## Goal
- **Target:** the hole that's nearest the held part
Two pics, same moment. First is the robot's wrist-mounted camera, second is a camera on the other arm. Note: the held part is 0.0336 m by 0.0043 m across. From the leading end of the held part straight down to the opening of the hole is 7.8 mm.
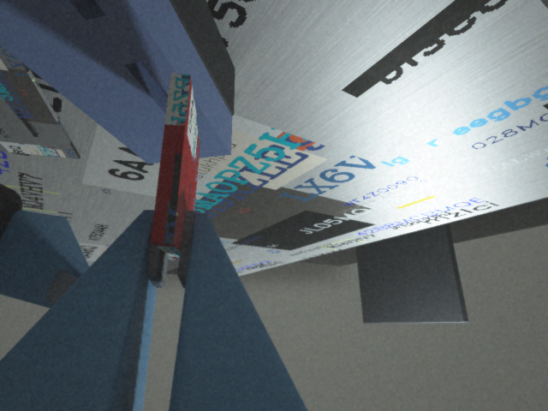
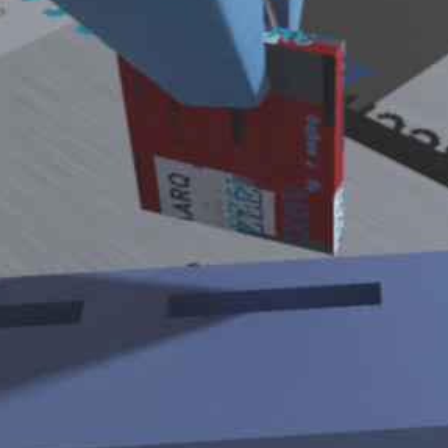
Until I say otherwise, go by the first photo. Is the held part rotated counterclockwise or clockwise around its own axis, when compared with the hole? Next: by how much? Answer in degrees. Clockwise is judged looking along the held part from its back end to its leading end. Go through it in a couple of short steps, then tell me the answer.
Across its leading end, its midline runs from (180,111) to (196,113)
Matched to the hole, that would run from (181,113) to (195,111)
So it's rolled about 19° clockwise
Answer: Clockwise, 19°

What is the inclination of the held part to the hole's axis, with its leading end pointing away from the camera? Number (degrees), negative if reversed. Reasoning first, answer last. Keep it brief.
If it were straight, the held part would be seen about 56° from end-on
It's seen about 61° from end-on
Its back end leans 61 - 56 = 5° away from the camera, so its leading end points toward the camera
Answer: -5

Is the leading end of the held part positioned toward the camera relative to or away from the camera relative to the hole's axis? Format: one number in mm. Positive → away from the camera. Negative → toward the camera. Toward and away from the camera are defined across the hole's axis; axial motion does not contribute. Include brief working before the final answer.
The first photo: leading end at (188,112), hole at (166,104)
The second photo: leading end at (240,224), hole at (274,299)
Let g be the gap along the axis, d the offset away from the first photo's camera, and s the offset to the right in the first photo
s ≈ 6.2 mm
In the first photo it looks 1.0 mm out along the axis: 0.82 g + 0.57 d - 0.02 s = 1.0
In the second photo it looks 12.9 mm out along the axis: 0.71 g - 0.42 d + 0.57 s = 12.9
Solving: g = 7.8 mm, d = -9.2 mm
Answer: -9.2

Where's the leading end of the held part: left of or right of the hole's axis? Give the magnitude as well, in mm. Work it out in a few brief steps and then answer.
Leading end at (188,112), hole at (166,104)
Gap along the axis ≈ 7.8 mm
Pushed straight in, it lands at (190,88)
Its miss has a component of 22.4 px right
Scale that way ≈ 3.63 px/mm
Offset = 22.4 / 3.63 = 6.2 mm
Answer: Right, 6.2 mm
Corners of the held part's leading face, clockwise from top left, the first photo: (170,72), (190,74), (200,140), (186,139)
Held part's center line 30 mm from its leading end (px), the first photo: (177,220)
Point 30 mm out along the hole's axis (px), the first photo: (156,198)
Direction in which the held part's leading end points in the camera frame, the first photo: [0.02, -0.97, 0.26]
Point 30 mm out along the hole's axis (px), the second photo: (254,150)
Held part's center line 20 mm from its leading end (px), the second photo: (233,128)
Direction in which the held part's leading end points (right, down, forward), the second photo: [-0.04, 0.77, 0.64]
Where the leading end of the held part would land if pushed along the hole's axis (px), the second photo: (246,259)

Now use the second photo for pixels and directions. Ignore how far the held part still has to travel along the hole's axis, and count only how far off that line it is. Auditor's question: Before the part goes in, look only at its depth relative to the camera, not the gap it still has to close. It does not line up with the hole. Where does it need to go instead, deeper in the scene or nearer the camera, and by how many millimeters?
Nearer the camera, 10.6 mm
